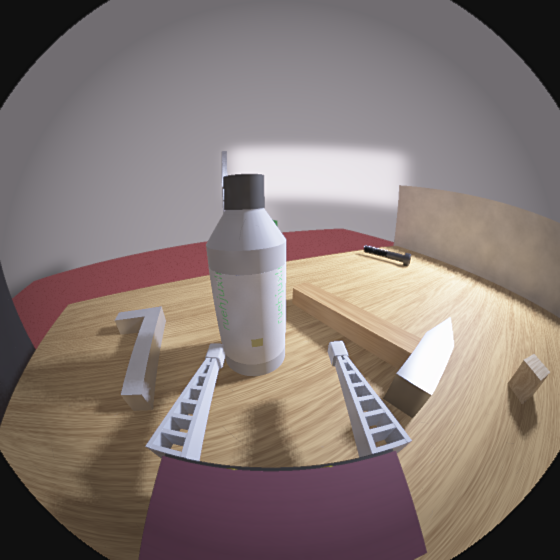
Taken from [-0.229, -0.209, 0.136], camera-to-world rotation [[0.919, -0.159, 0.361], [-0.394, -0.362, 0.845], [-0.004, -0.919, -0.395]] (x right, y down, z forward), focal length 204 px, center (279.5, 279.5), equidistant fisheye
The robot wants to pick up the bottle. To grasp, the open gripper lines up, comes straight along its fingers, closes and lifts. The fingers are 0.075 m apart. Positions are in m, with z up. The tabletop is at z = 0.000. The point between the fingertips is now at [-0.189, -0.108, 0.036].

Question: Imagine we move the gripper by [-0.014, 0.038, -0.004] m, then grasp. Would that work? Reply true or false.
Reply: true
